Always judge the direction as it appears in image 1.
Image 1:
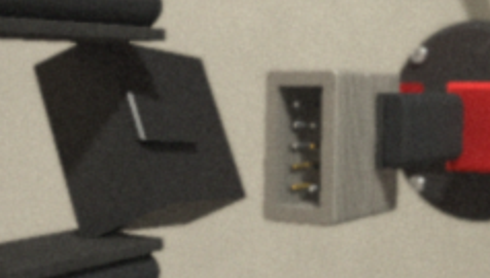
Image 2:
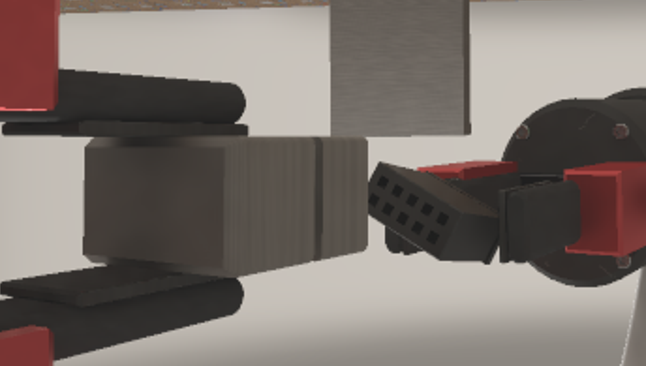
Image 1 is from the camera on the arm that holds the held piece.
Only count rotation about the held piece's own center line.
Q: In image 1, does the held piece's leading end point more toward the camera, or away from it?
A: Away
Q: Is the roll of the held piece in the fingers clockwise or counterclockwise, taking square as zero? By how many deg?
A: Counterclockwise, 24°
